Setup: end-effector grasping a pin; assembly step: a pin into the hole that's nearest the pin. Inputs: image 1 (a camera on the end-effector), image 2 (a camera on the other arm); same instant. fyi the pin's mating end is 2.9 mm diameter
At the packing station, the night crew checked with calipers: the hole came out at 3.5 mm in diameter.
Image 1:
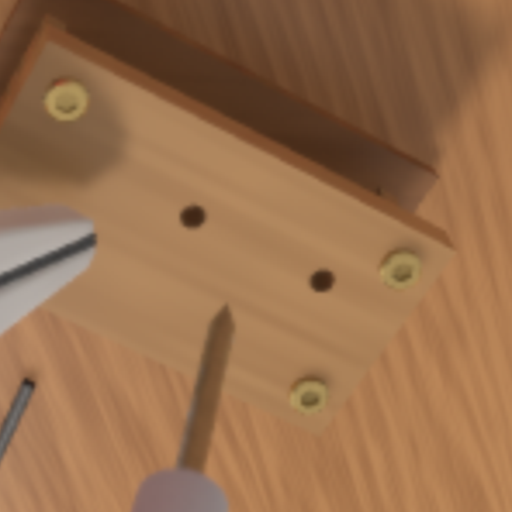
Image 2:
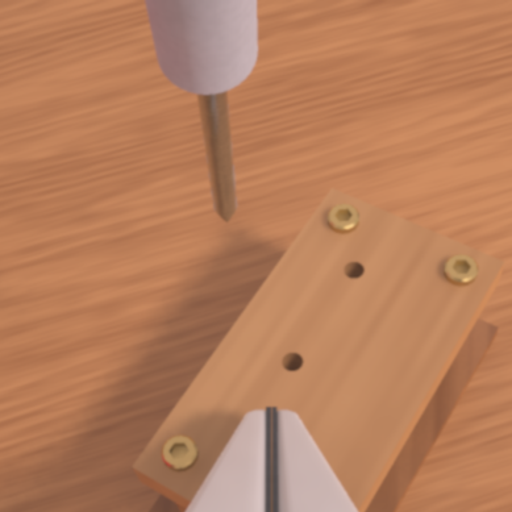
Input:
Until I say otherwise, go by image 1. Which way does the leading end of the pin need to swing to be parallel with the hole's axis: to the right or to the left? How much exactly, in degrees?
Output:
left, 14°

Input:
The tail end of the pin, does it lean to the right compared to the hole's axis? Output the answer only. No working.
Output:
no

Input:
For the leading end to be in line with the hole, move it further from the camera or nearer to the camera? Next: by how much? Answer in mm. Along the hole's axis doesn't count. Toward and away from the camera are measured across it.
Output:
further, 6.1 mm

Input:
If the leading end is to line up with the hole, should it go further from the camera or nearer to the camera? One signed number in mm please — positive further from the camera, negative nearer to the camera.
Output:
+6.1

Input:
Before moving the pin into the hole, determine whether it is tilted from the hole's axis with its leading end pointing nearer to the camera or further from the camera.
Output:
nearer
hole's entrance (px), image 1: (193, 216)
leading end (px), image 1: (226, 305)
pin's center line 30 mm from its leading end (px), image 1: (188, 472)
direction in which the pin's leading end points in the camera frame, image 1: [0.19, -0.60, 0.77]
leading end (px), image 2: (227, 220)
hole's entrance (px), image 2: (292, 361)
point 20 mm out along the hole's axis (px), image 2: (285, 294)
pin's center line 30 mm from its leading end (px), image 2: (210, 82)
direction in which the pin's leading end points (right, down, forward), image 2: [0.00, 0.24, 0.97]
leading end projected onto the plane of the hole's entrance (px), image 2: (253, 360)
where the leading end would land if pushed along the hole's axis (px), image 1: (195, 172)

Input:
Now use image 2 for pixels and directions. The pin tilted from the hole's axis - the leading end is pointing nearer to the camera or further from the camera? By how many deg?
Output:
further, 14°
